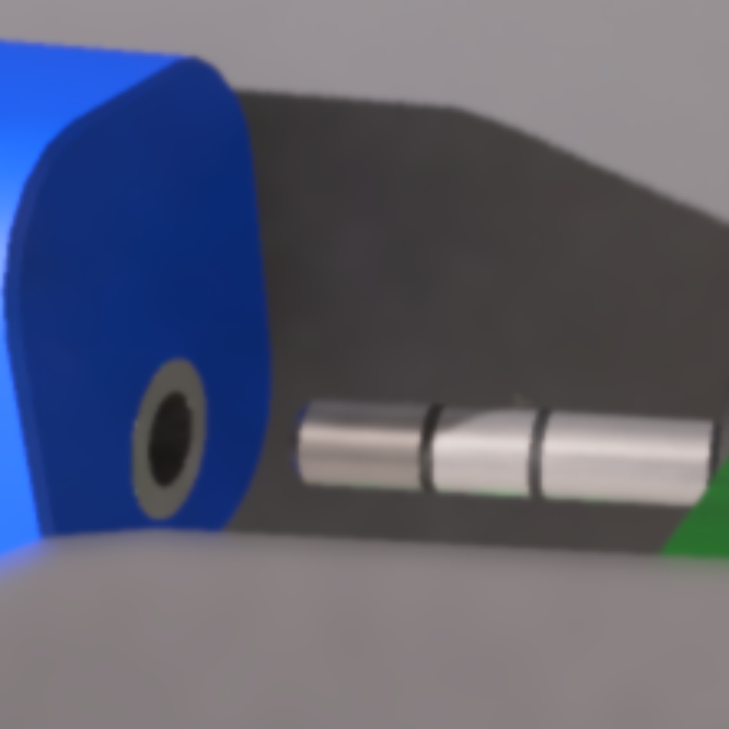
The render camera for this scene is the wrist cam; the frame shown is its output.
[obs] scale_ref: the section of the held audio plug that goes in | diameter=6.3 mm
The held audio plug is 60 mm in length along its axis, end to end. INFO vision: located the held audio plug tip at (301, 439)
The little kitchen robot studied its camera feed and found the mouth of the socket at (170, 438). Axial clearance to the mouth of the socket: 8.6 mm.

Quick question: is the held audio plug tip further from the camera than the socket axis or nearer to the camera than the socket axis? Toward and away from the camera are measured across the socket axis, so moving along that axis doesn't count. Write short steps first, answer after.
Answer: Tip at (301, 439), socket at (170, 438)
Gap along the axis ≈ 8.6 mm
Pushed straight in, it lands at (176, 431)
Its miss has a component of 4.9 px further from the camera
Scale that way ≈ 6.21 px/mm
Offset = 4.9 / 6.21 = 0.8 mm
So: further
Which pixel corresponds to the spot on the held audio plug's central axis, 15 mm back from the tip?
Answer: (515, 451)
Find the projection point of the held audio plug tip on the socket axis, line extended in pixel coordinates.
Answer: (296, 446)
